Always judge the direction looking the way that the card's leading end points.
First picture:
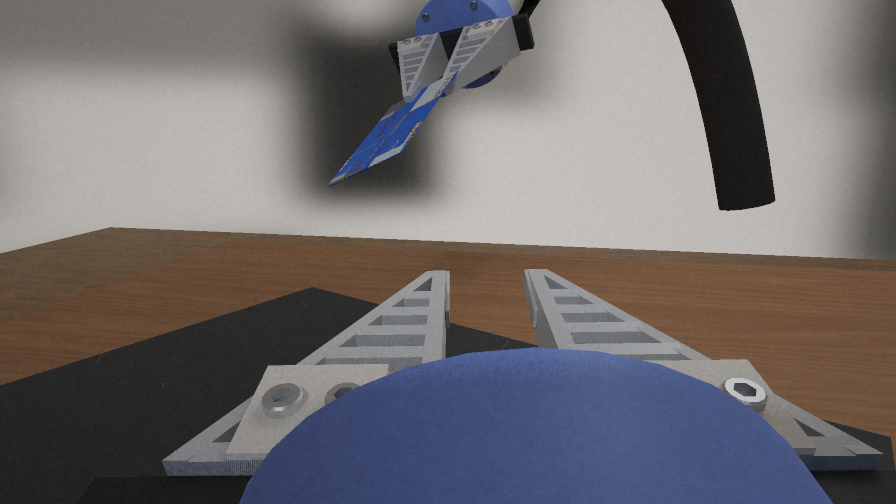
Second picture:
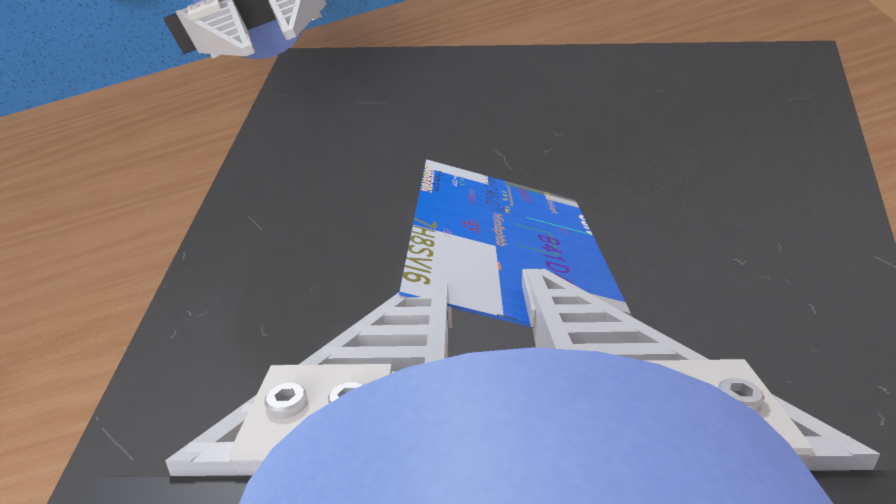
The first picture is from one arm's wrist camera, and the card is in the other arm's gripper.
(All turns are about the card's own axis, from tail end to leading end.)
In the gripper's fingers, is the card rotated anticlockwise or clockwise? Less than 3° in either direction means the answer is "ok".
Clockwise
